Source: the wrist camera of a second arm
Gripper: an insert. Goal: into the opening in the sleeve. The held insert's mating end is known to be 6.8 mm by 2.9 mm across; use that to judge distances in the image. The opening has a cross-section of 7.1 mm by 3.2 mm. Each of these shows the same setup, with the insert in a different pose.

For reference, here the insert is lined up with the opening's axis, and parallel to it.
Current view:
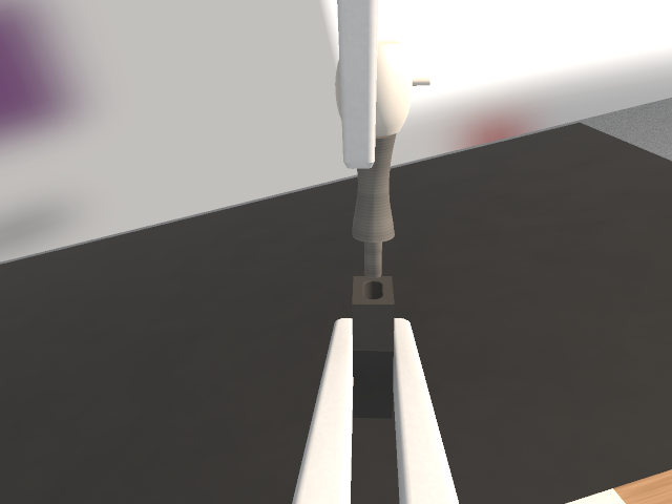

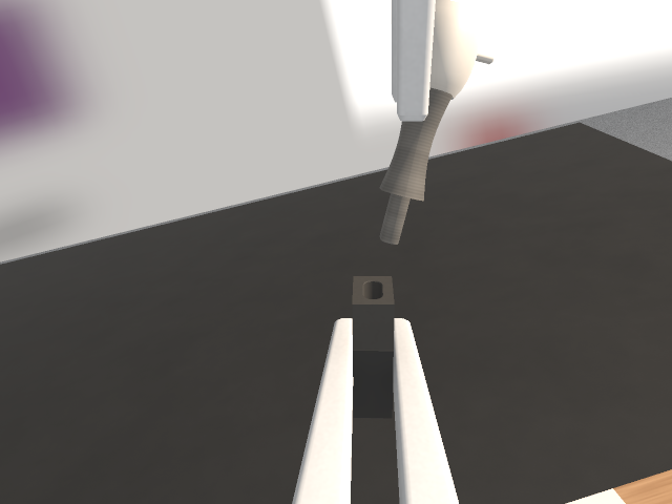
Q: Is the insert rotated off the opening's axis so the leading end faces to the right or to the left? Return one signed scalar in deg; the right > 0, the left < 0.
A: -14
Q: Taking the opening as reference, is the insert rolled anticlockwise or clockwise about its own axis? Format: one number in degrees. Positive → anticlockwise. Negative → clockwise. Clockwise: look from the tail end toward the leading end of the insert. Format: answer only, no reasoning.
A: 0

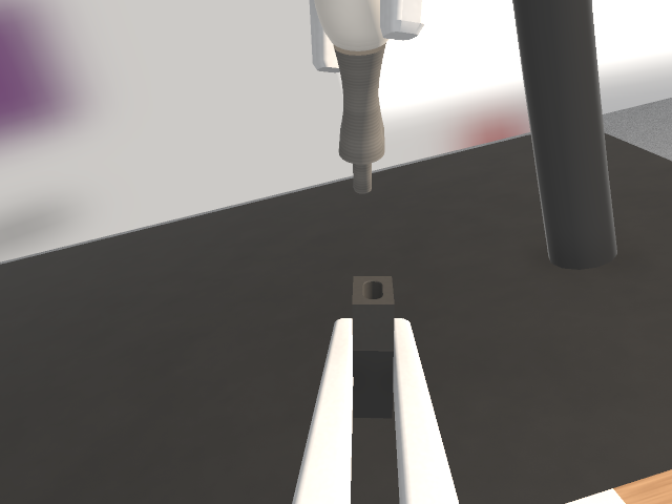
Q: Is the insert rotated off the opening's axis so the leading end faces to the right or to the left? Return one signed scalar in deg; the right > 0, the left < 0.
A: 1
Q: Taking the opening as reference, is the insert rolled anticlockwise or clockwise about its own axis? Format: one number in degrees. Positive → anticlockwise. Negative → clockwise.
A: -1

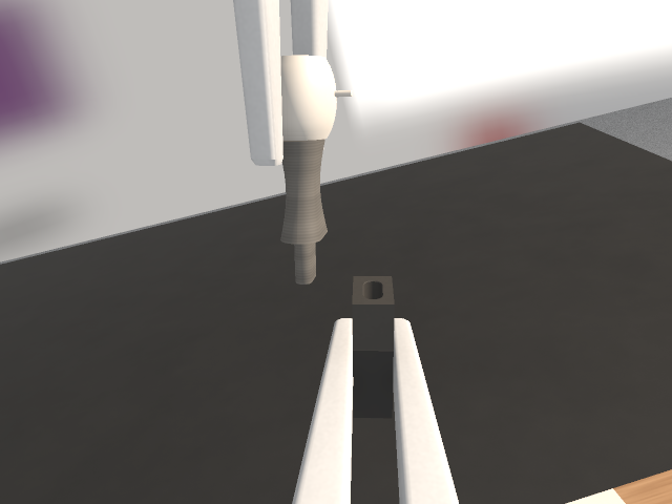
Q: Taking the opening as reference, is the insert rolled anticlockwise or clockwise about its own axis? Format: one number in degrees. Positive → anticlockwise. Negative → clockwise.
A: -6

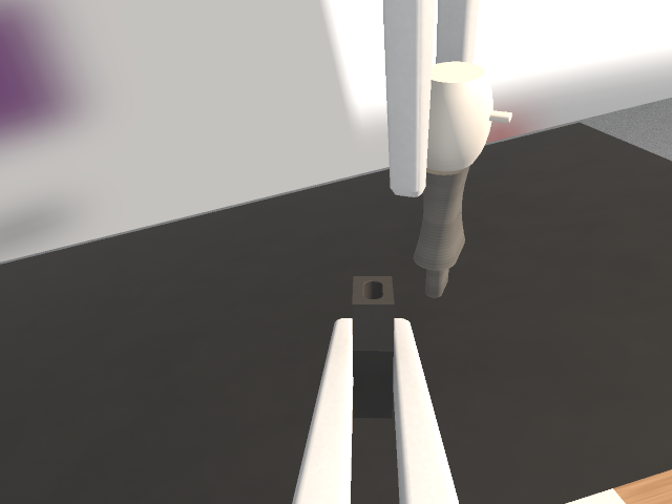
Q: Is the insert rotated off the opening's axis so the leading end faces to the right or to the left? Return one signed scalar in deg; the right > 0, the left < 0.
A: -1
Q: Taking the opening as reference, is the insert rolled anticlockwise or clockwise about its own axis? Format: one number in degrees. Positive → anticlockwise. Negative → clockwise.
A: -21

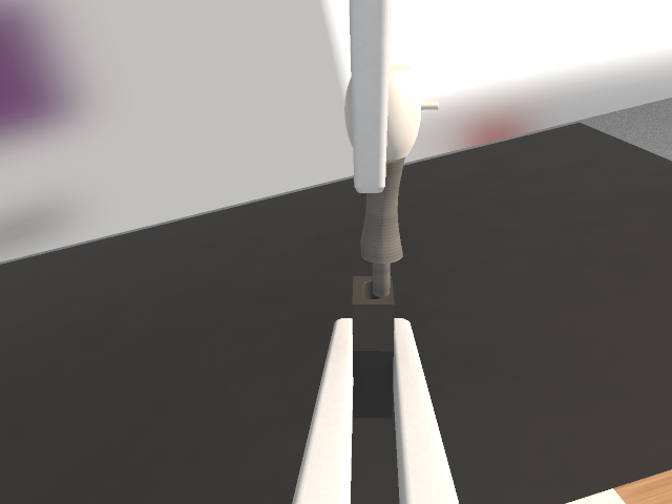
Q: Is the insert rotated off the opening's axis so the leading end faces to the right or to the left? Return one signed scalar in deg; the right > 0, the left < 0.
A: 0
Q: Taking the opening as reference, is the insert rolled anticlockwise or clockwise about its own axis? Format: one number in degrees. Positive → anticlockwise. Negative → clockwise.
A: 1

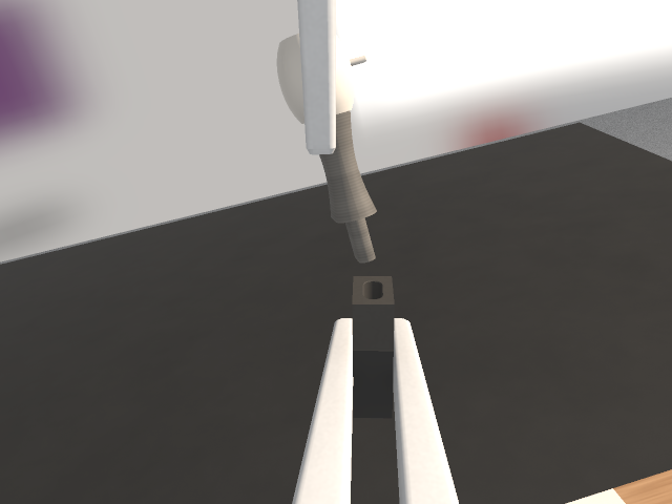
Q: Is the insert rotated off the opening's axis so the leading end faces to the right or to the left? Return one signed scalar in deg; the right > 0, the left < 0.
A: 15
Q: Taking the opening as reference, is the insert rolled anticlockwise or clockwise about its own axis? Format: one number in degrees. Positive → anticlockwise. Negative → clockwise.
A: 13

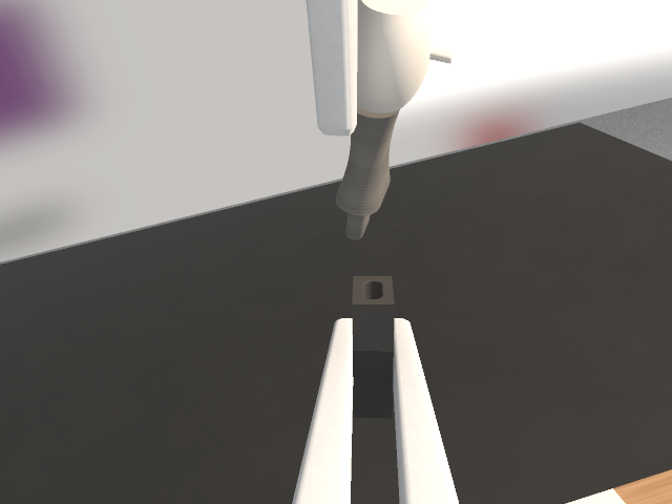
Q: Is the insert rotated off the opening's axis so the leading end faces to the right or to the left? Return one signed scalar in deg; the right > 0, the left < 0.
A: -8
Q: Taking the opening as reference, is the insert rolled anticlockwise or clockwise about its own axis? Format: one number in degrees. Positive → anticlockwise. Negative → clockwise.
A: -14
